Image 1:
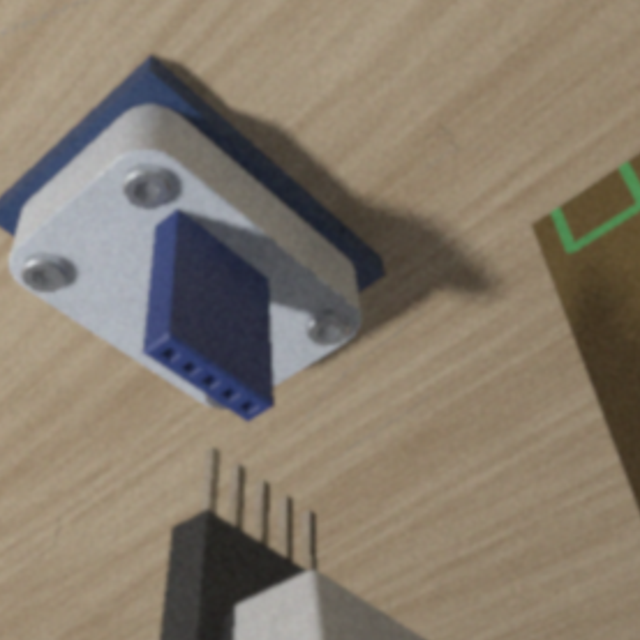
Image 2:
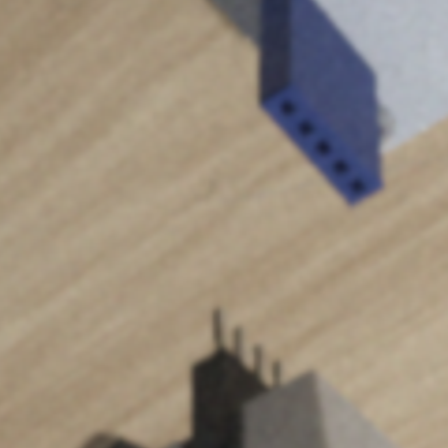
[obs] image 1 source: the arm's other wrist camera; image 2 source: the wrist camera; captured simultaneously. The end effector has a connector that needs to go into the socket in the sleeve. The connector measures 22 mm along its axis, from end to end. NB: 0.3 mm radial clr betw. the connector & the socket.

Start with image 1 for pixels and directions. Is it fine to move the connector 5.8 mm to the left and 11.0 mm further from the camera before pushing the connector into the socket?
Not yet. Swing the connector's tail end 3° to the right, pivoting on its leading end. Then make that move, and slide it straight in.
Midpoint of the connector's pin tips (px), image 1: (262, 483)
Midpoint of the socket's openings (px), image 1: (210, 381)
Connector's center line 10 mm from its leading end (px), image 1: (260, 573)
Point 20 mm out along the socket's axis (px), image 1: (207, 517)
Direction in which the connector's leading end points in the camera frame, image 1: [0.05, -0.69, 0.72]
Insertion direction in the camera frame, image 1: [0.00, -0.69, 0.72]
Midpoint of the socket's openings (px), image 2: (322, 148)
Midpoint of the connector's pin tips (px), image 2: (259, 346)
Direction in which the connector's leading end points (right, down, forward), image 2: [-0.03, -0.72, 0.69]
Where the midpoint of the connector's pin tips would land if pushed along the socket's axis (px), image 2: (262, 216)
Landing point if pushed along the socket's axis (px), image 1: (258, 320)
